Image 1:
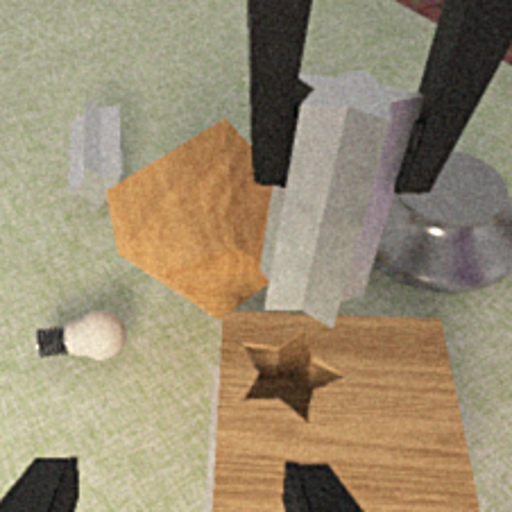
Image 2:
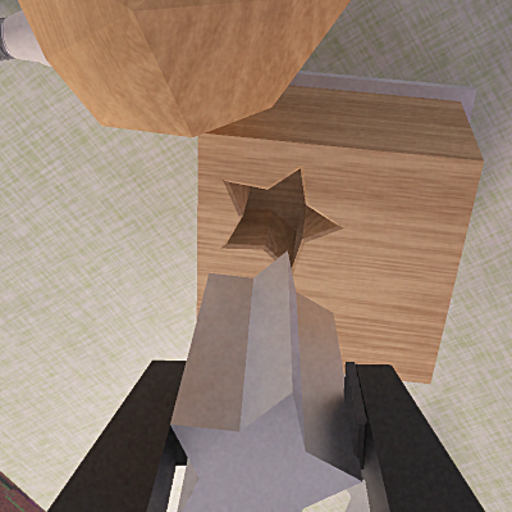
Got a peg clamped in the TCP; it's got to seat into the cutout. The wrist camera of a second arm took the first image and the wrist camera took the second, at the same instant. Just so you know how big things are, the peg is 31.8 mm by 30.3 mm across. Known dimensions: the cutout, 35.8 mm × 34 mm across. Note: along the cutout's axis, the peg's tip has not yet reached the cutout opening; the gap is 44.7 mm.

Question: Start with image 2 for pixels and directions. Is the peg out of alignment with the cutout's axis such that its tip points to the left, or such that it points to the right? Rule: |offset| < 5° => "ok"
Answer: ok
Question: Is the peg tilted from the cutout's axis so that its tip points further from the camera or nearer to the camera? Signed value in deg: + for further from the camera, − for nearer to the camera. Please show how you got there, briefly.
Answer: If it were straight, the peg would be seen about 39° from end-on
It's seen about 26° from end-on
Its back end leans 39 - 26 = 13° nearer to the camera, so its tip points further from the camera
Answer: 13
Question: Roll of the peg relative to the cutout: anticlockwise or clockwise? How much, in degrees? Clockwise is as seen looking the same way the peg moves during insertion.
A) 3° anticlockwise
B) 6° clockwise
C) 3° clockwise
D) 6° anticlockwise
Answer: A
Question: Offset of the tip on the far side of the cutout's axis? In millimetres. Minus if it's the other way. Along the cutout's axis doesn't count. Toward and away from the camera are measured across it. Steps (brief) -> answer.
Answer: Image 2: tip at (264, 311), cutout at (276, 220)
Image 1: tip at (307, 291), cutout at (288, 372)
Let g be the gap along the axis, d the offset away from image 2's camera, and s the offset to the right in image 2
s ≈ 1.6 mm
In image 2 it looks 22.2 mm out along the axis: 0.52 g + 0.86 d - 0.01 s = 22.2
In image 1 it looks 24.6 mm out along the axis: 0.53 g - 0.85 d + 0.05 s = 24.6
Solving: g = 44.5 mm, d = -1.1 mm
Answer: -1.1
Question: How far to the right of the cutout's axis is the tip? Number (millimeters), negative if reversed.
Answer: 1.6
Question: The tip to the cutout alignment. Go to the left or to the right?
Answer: Left
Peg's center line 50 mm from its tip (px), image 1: (344, 132)
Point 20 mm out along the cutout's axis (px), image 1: (293, 340)
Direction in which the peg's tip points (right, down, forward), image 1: [-0.05, 0.75, 0.66]
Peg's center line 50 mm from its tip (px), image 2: (259, 439)
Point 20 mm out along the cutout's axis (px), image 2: (268, 257)
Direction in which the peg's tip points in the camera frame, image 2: [0.01, -0.29, 0.96]
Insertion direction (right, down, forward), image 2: [0.10, -0.49, 0.87]
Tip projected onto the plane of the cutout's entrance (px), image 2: (282, 218)
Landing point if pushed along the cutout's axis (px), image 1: (293, 370)
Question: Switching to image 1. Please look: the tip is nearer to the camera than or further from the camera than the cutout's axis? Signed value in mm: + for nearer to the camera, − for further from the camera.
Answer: -1.2
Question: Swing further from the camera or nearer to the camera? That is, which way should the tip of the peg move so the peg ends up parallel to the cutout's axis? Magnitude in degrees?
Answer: Further, 13°
